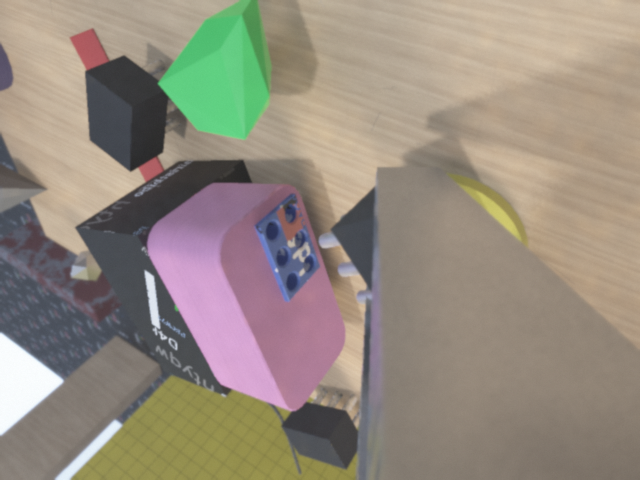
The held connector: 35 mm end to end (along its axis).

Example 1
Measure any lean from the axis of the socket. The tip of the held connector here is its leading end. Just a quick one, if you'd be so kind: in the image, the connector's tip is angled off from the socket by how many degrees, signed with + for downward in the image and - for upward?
+11°

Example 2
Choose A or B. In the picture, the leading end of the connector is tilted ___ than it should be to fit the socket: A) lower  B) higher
A

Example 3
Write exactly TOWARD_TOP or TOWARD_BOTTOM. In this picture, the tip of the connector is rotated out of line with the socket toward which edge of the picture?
TOWARD_BOTTOM

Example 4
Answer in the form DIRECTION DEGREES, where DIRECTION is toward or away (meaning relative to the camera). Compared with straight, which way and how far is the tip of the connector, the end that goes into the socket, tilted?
away 18

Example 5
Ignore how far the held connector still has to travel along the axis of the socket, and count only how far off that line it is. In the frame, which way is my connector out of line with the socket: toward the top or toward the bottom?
bottom

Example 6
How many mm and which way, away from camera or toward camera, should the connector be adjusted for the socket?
4.5 mm away from the camera.

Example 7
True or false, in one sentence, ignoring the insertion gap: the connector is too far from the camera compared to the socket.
False, it is not too far from the camera.

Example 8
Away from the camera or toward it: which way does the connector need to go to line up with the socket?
away
